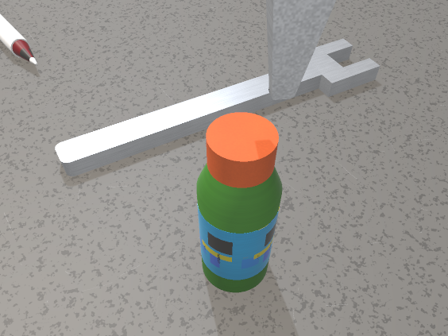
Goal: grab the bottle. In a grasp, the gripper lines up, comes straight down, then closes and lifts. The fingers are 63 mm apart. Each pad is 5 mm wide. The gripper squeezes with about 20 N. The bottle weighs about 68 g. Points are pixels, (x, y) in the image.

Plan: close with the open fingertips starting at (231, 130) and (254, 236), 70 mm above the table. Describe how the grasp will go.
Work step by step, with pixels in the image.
Way in: clear.
The fingers overlap it by 26 mm from their tips.
Width at the pads: 35 mm
Once gripped, the pads press on it about 25° from head-on.
Weight: about 68 g
Center of mass: (237, 218), 1 mm horizontally from the middle of where it's gripped
The pads can hold that.
Answer: It's held firmly, and lifts cleanly.
